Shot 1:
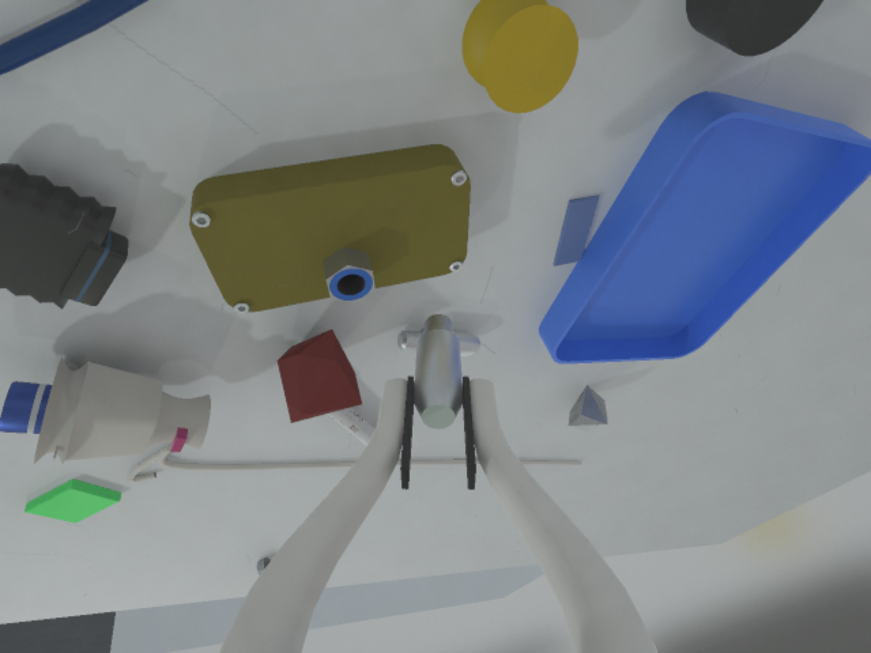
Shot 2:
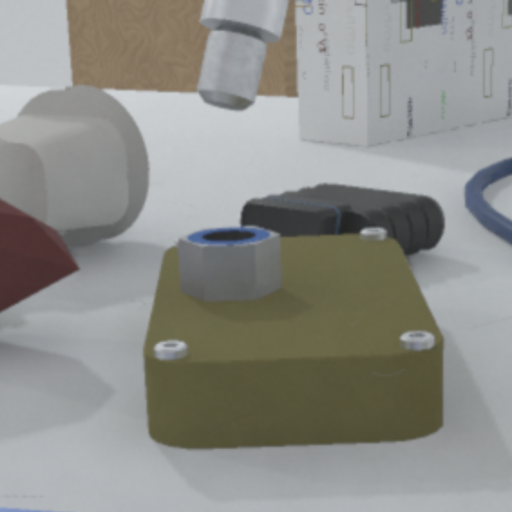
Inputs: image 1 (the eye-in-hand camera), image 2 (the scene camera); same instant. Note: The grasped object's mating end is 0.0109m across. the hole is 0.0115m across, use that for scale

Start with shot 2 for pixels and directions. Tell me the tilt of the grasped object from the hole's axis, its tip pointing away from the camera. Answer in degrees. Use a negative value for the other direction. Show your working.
If it were straight, the grasped object would be seen about 83° from end-on
It's seen about 98° from end-on
Its tail end leans 98 - 83 = 15° farther from the camera, so its tip points closer to the camera
Answer: -15
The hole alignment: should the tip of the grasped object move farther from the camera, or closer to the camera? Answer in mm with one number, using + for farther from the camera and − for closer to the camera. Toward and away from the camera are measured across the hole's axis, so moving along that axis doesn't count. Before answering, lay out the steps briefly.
Shot 2: tip at (223,105), hole at (228,236)
Shot 1: tip at (438,324), hole at (351,285)
Let g be the gap along the axis, d the offset away from shot 2's camera, and s the offset to the right in shot 2
s ≈ 0.1 mm
In shot 2 it looks 23.8 mm out along the axis: 0.98 g + 0.2 d = 23.8
In shot 1 it looks 27.9 mm across the axis (right is positive): -1.0 d + 0.01 s = 27.9
Solving: g = 30.0 mm, d = -27.9 mm
Answer: 27.9
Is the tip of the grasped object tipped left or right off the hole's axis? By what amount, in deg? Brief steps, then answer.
Tip at (223,105)
10 mm back along its center line: (235,52)
If it were straight, that would be at (221,50)
The difference has a component of 14.0 px right
At about 5.47 px/mm, that's 14.0 / 5.47 = 2.6 mm
Its tail end leans asin(2.6 / 10) = 15° that way, so its tip points left
Answer: left, 15 deg
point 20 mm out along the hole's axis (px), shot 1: (359,320)
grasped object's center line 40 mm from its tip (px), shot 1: (438,398)
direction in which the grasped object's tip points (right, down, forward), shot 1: [0.01, -0.57, 0.82]
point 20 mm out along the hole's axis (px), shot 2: (224,139)
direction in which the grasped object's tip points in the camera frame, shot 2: [-0.21, 0.97, 0.07]
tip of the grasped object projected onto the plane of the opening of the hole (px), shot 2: (230,266)
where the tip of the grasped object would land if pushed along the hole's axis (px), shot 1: (418,270)
